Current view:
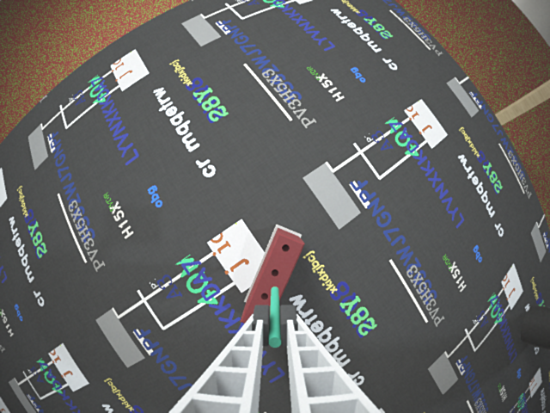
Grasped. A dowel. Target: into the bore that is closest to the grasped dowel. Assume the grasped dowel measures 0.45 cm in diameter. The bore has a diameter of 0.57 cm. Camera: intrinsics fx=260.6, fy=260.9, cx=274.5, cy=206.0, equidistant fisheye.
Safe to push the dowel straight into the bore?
Yes. It's lined up and straight, so guide it straight in.

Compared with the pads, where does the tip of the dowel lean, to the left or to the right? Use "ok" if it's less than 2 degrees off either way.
ok
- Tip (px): (274, 290)
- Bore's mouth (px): (274, 272)
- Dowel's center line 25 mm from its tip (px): (274, 305)

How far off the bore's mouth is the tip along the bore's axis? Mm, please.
Can't tell exactly from nearly end-on: probably 29 to 50 mm. A look from the side would settle it.
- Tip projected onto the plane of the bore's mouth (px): (274, 272)
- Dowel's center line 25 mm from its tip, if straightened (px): (274, 305)
